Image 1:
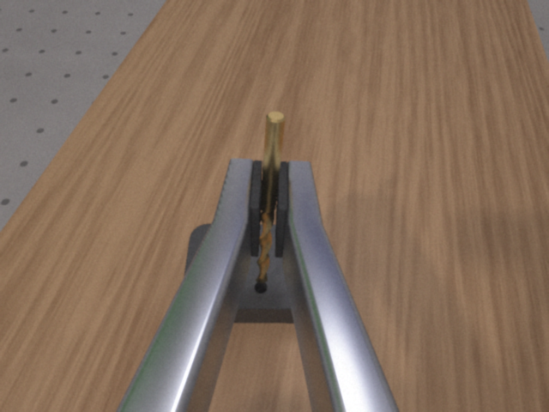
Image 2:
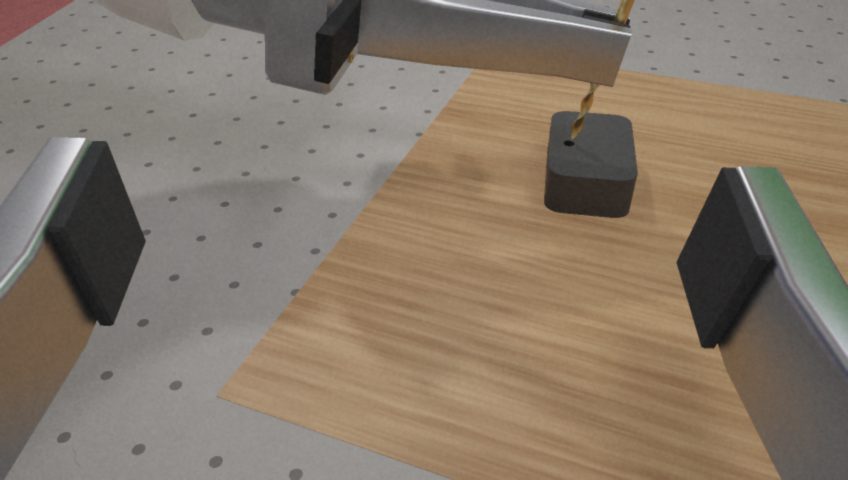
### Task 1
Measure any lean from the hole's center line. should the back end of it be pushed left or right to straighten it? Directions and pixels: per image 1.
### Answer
left
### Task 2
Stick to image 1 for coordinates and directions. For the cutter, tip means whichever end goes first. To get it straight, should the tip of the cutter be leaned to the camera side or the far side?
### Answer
Lean it 12° to the far side.
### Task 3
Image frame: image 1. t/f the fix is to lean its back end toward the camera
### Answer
true
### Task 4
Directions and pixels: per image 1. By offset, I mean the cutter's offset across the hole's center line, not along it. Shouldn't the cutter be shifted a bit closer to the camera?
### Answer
Yes
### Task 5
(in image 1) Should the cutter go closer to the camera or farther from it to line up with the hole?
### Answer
Closer
